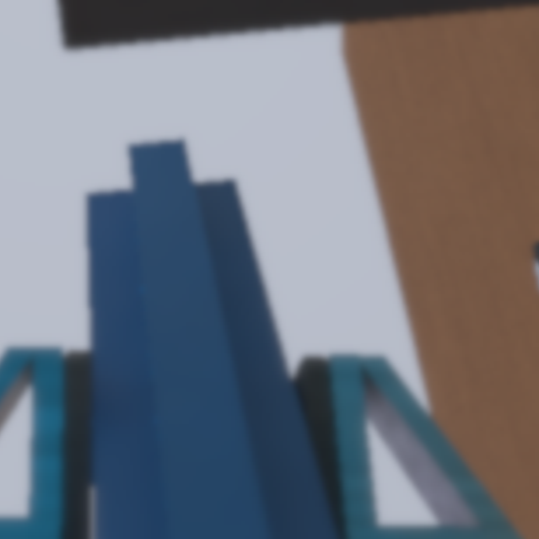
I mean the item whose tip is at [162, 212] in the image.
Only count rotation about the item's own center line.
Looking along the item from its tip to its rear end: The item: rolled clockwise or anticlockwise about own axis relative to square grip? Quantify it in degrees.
7 deg clockwise
